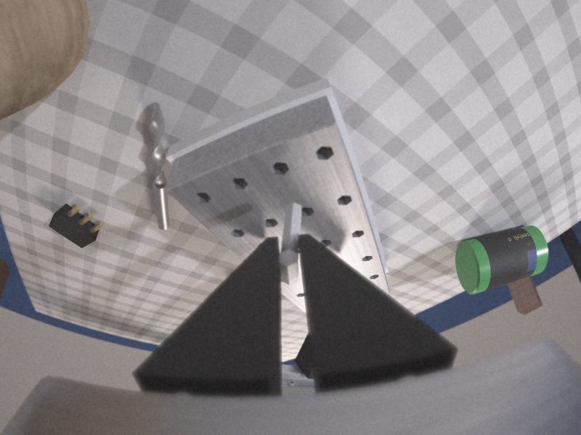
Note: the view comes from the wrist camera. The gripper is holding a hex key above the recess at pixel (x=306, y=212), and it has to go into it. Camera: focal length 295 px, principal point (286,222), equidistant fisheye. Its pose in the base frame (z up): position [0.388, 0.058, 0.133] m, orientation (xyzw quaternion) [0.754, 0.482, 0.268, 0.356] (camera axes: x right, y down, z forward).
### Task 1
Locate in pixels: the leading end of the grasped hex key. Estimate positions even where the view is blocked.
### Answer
(293,207)
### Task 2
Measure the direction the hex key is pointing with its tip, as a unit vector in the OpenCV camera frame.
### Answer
[0.08, -0.75, 0.66]
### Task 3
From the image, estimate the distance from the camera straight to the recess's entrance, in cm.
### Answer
15.9 cm
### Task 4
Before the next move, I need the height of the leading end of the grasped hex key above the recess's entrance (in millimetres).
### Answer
13.2 mm
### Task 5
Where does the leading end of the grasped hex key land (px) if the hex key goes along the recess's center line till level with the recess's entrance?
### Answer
(291,186)
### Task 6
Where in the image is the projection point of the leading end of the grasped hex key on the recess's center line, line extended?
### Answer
(309,232)
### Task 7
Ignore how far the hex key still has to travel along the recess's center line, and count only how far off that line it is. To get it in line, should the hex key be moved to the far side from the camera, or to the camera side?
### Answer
To the far side from the camera, 20.8 mm.
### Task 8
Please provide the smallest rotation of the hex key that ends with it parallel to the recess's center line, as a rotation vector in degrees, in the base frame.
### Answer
[-6, 7, 0]
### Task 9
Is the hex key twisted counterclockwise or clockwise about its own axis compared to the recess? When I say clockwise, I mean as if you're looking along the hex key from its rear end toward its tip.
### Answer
clockwise
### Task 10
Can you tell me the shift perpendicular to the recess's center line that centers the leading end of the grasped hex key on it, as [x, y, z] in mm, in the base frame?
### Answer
[21.6, -0.3, 0.0]
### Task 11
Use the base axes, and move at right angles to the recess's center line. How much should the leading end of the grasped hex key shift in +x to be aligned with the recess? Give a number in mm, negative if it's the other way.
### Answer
21.6
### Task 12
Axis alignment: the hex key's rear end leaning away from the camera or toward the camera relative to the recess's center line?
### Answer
toward
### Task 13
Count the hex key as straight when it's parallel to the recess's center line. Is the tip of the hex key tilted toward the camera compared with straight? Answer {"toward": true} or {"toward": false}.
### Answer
{"toward": false}
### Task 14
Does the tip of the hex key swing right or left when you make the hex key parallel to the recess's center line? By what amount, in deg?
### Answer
left, 8°
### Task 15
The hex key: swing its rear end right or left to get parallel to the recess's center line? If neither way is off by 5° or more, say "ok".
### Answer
right
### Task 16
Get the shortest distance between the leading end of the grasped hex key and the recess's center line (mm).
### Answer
21.6 mm
